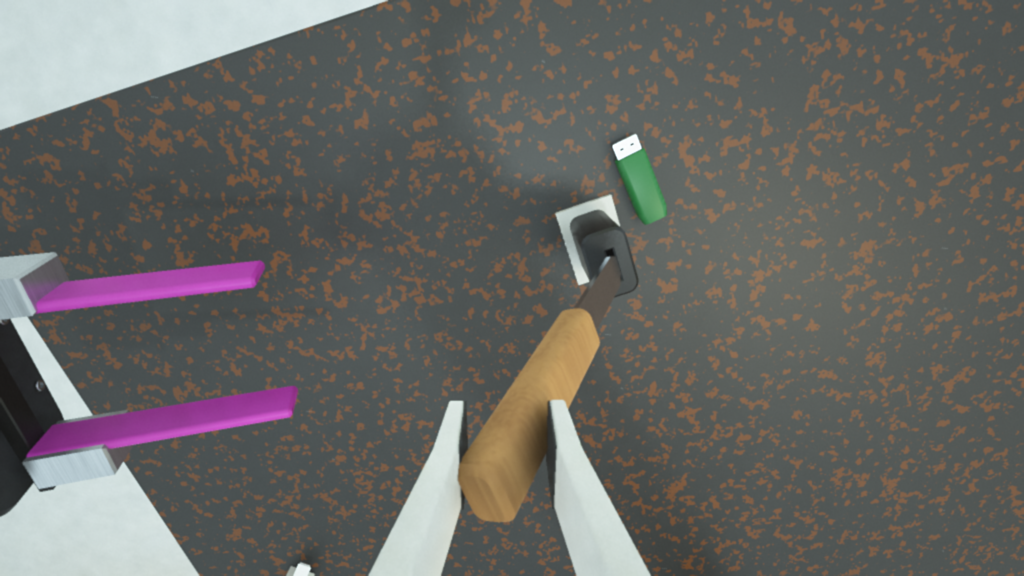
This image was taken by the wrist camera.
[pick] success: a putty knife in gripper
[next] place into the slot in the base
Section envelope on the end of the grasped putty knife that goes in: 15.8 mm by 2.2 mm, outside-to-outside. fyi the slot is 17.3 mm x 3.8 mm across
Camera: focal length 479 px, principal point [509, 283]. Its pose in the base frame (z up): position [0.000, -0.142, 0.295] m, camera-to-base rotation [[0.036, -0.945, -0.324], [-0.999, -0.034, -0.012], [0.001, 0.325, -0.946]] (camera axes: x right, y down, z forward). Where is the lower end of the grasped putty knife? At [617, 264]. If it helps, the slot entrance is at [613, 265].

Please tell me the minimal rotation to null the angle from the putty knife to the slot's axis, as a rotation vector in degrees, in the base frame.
[24, 10, 0]

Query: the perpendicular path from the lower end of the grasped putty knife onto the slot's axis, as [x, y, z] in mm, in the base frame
[-2.1, 0.3, 0.0]

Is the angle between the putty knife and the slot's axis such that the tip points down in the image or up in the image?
up

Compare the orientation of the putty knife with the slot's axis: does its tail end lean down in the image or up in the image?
down

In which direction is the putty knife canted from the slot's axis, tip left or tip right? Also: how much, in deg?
right, 25 deg

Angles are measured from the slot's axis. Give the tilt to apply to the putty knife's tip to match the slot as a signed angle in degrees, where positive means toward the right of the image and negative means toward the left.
-25°

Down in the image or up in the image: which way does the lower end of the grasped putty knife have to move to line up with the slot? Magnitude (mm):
down, 2.1 mm

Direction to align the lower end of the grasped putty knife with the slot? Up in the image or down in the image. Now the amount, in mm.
down, 2.1 mm

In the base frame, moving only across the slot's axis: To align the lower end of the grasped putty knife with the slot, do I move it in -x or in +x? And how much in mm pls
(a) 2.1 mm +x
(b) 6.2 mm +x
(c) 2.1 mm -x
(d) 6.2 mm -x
c

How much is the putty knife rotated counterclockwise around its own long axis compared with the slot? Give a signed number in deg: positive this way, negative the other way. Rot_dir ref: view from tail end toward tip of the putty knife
2

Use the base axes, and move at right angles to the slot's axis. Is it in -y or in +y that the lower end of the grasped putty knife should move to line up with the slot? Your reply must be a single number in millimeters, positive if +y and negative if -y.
0.3

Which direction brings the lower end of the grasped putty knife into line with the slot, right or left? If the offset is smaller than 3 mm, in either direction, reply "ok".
ok

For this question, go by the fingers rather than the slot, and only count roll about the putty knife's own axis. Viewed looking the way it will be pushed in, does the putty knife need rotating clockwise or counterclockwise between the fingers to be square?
clockwise

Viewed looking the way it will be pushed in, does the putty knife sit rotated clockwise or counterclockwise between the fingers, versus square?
counterclockwise

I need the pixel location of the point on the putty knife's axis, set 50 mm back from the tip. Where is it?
[588, 314]

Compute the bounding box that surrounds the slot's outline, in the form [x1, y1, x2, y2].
[605, 249, 621, 282]

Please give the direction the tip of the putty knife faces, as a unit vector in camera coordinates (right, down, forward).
[0.41, -0.44, 0.80]

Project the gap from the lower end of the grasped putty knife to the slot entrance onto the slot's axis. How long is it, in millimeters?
5.3 mm

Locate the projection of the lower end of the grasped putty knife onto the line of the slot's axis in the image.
[616, 268]

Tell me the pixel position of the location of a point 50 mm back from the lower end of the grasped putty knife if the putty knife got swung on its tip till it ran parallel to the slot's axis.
[643, 301]

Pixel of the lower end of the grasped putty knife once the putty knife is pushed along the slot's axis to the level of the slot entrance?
[614, 261]
